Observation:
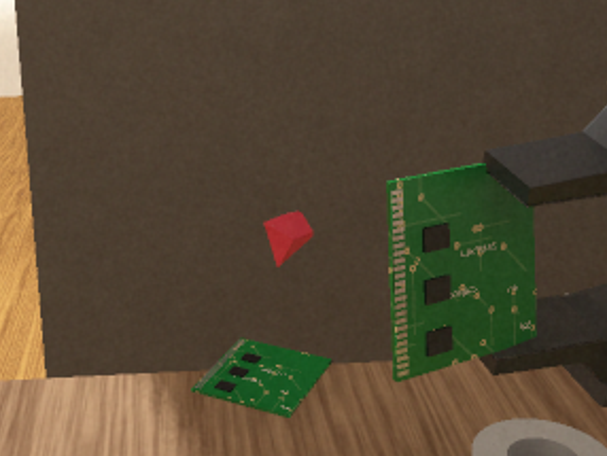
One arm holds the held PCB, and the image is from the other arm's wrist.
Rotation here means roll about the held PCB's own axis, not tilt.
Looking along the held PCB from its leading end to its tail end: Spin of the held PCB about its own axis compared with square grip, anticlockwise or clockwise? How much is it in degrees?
18° anticlockwise
